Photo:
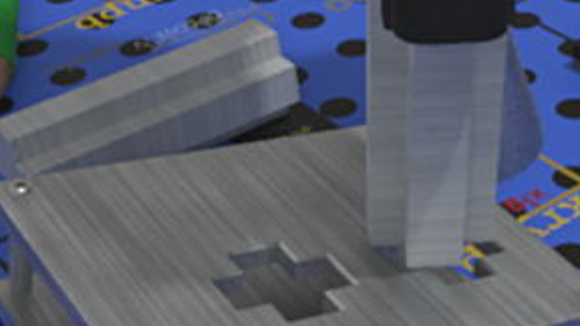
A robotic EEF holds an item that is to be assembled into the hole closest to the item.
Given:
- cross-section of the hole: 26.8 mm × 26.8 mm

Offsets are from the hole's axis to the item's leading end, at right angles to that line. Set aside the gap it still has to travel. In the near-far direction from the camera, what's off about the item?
It's too far from the camera.
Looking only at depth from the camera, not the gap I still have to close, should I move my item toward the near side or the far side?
Toward the near side.
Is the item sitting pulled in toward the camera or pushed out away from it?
Pushed out away from the camera, 2.6 mm.
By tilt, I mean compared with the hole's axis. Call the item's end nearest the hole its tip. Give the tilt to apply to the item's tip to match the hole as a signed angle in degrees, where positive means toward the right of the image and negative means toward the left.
-5°
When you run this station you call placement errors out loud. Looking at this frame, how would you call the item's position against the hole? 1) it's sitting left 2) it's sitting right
1
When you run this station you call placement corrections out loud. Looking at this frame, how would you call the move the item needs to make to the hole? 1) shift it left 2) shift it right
2
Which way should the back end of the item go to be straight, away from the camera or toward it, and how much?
Away from the camera, 11 degrees.
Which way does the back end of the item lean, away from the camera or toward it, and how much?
Toward the camera, 11 degrees.
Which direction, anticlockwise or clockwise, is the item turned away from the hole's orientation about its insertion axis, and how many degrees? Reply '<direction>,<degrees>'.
clockwise,27
